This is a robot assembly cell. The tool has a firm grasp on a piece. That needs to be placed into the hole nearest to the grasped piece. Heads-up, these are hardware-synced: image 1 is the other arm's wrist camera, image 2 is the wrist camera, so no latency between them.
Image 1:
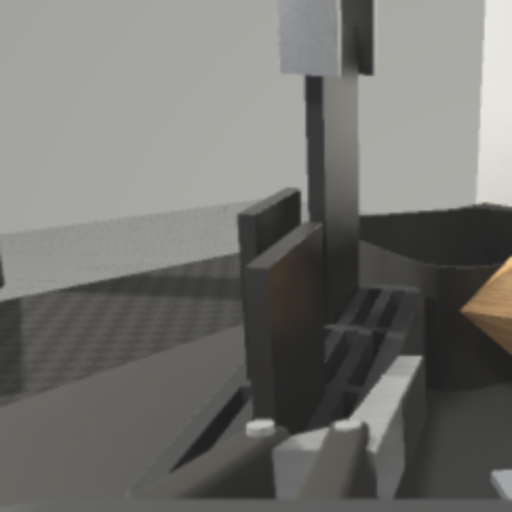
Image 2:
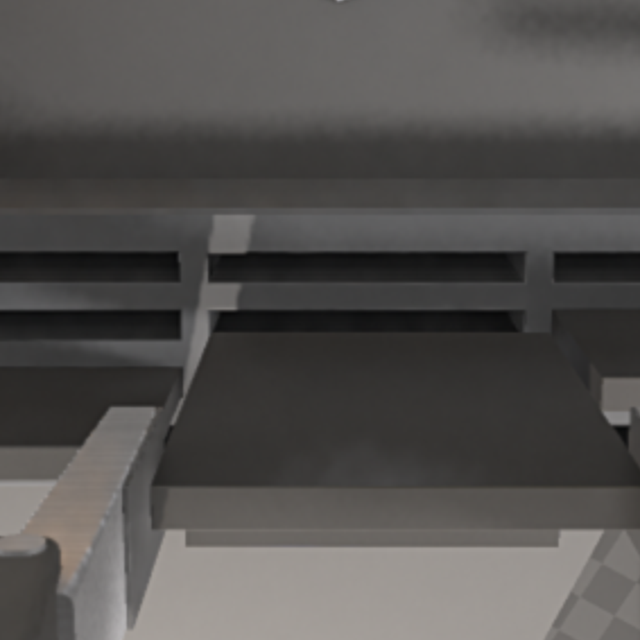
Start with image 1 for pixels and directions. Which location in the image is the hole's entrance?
(338, 354)
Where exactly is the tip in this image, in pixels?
(337, 300)
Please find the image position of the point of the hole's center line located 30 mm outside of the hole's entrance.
(337, 273)
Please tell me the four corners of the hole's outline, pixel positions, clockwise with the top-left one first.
(346, 328), (360, 329), (329, 384), (312, 383)
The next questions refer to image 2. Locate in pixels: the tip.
(379, 346)
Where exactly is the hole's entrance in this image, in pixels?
(366, 325)
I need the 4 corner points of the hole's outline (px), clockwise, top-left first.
(208, 310), (524, 310), (523, 340), (209, 340)
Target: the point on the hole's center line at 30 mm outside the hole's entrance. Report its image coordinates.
(369, 360)
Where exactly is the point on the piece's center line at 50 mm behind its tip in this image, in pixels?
(389, 420)
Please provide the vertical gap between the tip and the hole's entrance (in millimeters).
21 mm
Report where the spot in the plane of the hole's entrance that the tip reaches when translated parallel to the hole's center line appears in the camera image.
(376, 323)
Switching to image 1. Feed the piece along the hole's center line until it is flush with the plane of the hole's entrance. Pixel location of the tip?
(338, 355)
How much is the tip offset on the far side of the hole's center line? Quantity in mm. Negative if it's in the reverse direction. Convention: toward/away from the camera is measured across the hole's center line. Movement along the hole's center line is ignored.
-2
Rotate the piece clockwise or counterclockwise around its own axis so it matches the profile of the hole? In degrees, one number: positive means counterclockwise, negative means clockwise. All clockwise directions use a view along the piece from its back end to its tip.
0
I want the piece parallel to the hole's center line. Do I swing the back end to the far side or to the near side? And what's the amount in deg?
0°
